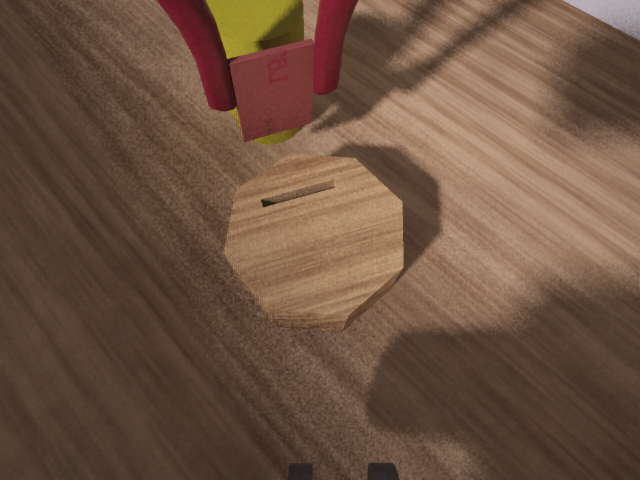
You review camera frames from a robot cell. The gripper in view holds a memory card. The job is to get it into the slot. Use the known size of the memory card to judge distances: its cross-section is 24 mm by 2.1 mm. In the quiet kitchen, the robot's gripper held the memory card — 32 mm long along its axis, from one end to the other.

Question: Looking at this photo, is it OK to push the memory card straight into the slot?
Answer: Not yet. Roll the memory card 4 degrees clockwise, as seen from its back end. Move the memory card 0.0054 m right and 0.0247 m toward the camera. Then push it straight in.
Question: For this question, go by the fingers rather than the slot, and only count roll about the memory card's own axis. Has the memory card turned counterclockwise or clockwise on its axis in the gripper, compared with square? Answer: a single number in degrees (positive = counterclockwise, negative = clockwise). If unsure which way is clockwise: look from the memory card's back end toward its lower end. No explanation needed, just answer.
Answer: +7
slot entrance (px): (299, 193)
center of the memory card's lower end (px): (277, 130)
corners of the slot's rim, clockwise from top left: (260, 199), (334, 179), (337, 186), (263, 207)
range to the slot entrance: 12.4 cm
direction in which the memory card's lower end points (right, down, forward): [-0.04, 0.43, 0.90]
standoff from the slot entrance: 0.0015 m
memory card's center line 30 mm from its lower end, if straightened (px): (268, 57)
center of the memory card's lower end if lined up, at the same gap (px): (299, 190)
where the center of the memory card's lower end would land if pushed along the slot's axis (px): (277, 133)
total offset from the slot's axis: 0.0253 m
